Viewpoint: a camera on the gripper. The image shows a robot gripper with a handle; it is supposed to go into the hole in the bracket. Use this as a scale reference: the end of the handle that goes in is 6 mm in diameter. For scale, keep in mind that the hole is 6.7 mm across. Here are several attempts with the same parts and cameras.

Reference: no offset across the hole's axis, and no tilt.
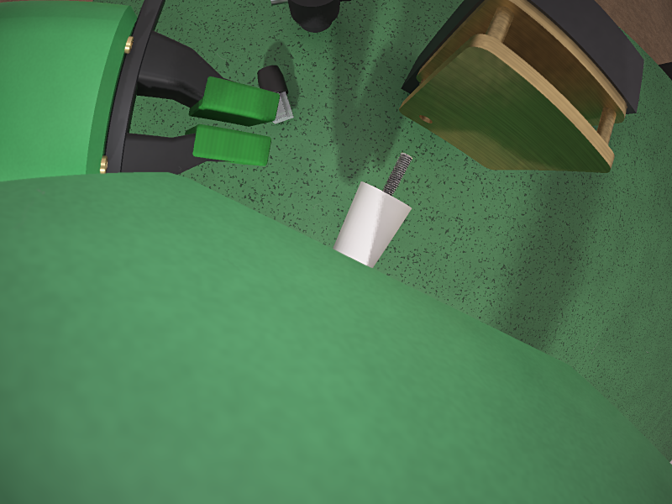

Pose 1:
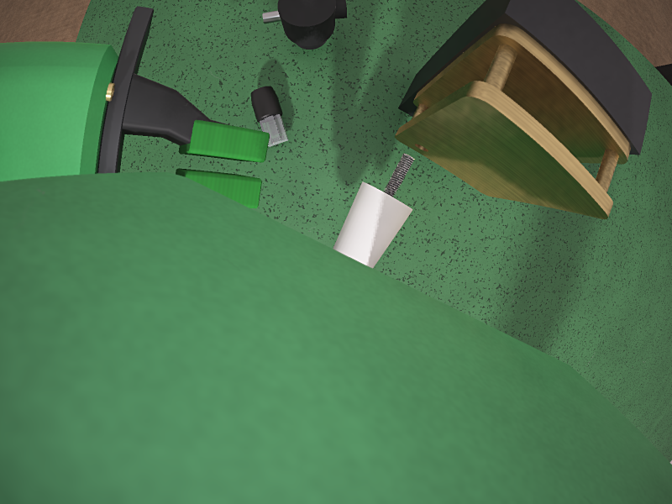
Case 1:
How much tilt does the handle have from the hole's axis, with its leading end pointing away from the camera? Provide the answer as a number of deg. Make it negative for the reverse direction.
0
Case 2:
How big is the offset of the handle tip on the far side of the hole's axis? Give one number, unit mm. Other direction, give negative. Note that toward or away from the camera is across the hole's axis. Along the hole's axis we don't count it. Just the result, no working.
+1.0
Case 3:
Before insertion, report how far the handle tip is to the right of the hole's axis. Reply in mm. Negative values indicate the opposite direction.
-3.2
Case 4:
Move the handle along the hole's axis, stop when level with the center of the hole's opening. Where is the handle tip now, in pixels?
x=415, y=144
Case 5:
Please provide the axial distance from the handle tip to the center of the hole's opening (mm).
6.1

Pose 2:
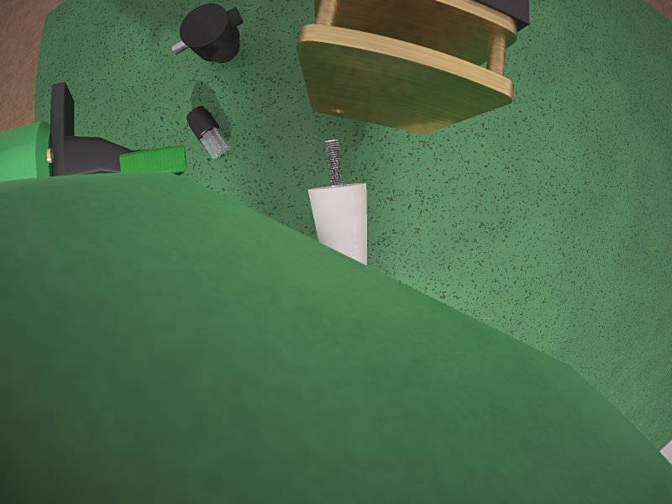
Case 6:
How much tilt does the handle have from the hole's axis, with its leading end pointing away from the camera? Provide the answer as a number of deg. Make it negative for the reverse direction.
0
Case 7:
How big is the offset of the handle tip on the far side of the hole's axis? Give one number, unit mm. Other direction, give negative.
-6.0
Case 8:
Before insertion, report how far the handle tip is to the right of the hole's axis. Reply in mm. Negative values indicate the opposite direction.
+0.1
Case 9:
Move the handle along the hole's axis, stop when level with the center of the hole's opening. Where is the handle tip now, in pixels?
x=338, y=108
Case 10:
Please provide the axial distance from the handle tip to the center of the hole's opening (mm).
14.9

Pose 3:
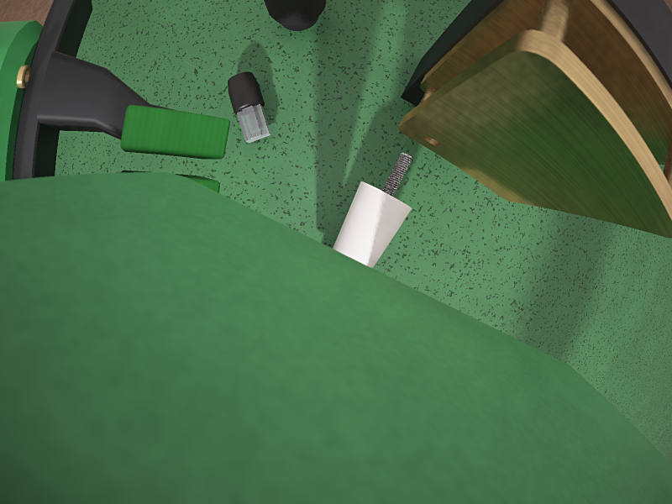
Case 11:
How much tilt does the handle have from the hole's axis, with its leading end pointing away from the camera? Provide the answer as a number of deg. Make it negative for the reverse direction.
0
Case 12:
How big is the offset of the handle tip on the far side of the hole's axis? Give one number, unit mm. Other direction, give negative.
+28.4
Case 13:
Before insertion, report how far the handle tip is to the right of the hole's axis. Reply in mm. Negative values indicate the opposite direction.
-6.1
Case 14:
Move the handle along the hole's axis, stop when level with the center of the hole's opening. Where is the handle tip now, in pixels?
x=410, y=148
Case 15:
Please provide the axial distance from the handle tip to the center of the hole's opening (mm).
3.5

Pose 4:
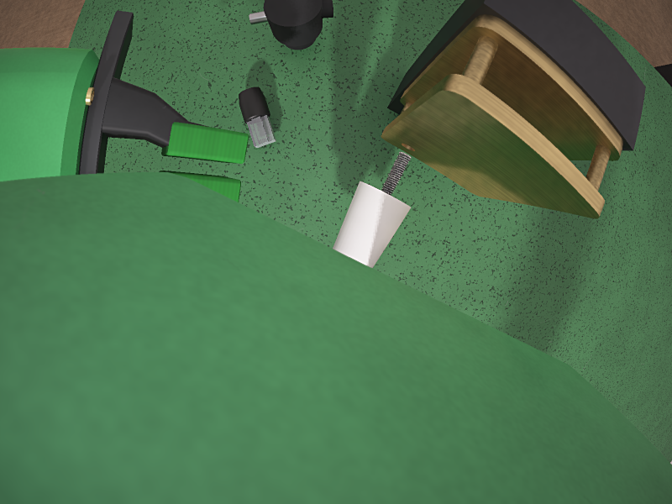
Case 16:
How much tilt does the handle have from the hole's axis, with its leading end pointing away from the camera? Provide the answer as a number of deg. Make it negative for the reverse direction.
0
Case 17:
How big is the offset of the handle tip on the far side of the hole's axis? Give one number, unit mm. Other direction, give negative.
+4.0
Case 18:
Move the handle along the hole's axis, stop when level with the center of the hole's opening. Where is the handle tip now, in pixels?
x=408, y=149
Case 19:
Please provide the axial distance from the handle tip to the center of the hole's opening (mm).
2.7

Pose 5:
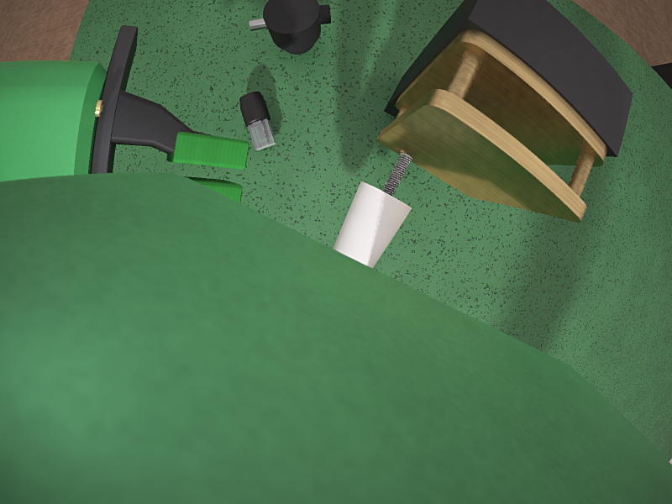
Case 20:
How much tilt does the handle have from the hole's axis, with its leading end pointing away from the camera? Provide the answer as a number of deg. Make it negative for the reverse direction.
+1
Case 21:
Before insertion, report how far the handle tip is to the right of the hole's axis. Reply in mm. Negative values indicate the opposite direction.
+2.8
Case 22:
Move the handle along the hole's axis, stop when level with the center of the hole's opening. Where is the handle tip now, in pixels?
x=407, y=153
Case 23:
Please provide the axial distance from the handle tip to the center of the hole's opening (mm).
1.0

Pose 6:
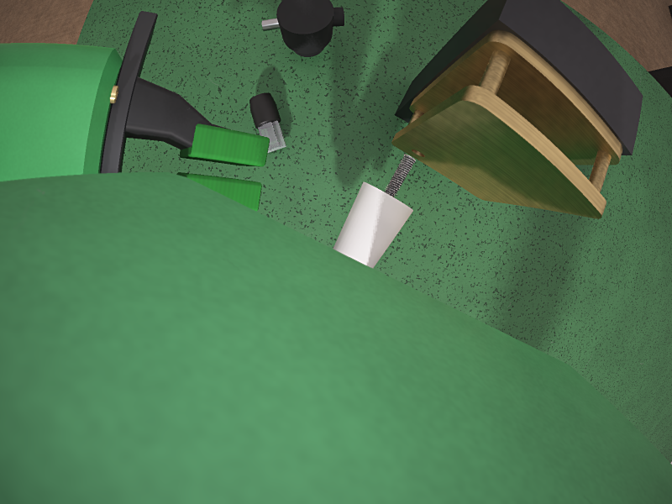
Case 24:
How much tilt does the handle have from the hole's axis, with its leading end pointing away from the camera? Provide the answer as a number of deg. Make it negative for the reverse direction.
-2
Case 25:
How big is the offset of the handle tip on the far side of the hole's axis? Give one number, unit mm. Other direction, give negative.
-1.2
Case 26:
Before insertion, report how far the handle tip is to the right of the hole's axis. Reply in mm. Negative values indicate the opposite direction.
-2.3
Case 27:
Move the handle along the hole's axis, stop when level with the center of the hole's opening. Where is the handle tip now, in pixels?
x=413, y=150
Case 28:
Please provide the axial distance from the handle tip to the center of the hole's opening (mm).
3.7

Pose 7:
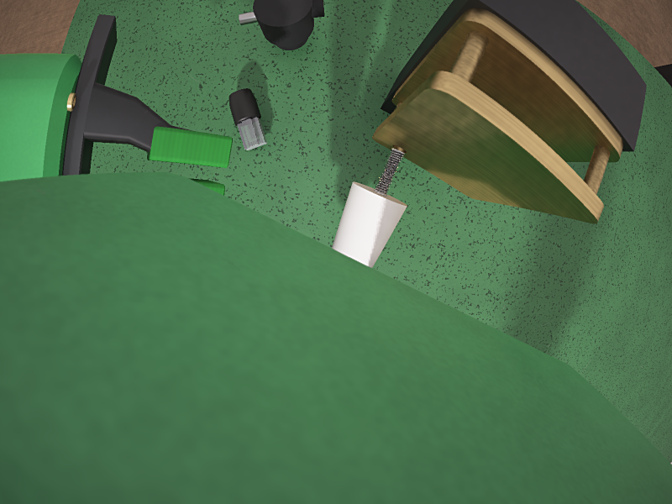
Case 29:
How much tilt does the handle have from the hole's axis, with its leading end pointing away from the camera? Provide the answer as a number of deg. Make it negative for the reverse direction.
-7
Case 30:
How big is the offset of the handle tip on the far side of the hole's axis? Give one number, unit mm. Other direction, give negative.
+1.2
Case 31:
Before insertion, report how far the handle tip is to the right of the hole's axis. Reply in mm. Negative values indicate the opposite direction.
-0.1
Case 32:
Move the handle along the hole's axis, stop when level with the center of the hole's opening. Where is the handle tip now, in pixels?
x=399, y=149
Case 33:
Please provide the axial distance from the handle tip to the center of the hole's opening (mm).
0.7
